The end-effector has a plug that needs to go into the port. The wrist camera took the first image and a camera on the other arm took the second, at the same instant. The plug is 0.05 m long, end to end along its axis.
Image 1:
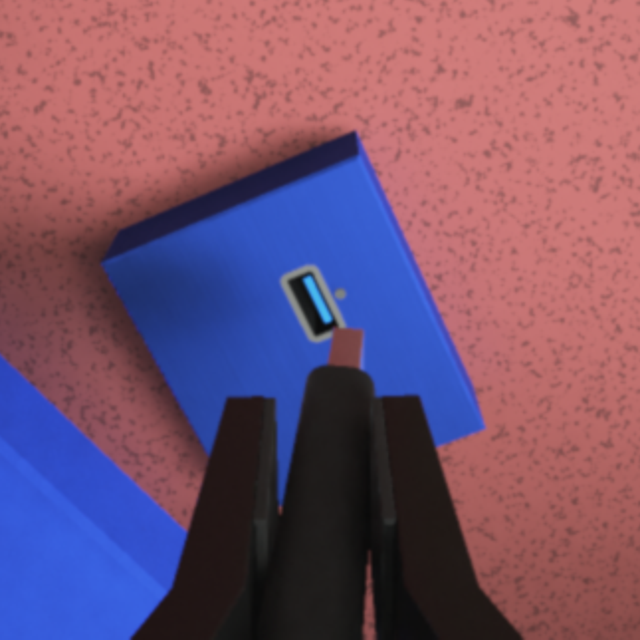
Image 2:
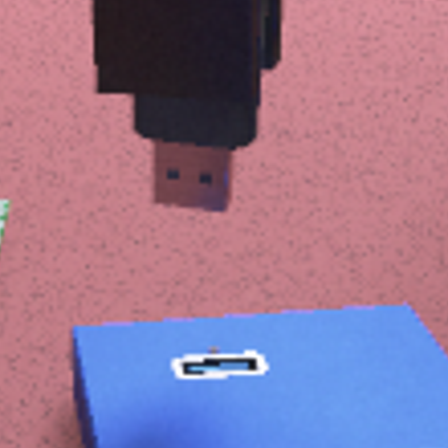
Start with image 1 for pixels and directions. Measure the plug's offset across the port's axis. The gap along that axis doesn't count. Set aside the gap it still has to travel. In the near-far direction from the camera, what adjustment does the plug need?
Move it farther from the camera.

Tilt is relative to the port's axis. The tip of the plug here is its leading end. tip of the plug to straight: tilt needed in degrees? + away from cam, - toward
+3.5°

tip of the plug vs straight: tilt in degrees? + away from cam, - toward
-3.5°

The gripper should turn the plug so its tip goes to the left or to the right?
So the tip goes to the left.

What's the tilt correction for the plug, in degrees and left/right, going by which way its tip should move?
7.1° left

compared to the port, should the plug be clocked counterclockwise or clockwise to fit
counterclockwise

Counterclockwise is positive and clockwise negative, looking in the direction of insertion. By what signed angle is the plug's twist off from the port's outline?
-23.5°

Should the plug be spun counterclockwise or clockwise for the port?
Counterclockwise

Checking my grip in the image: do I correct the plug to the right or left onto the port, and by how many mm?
Left, 5.5 mm

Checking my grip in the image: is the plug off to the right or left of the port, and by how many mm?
Right, 5.5 mm
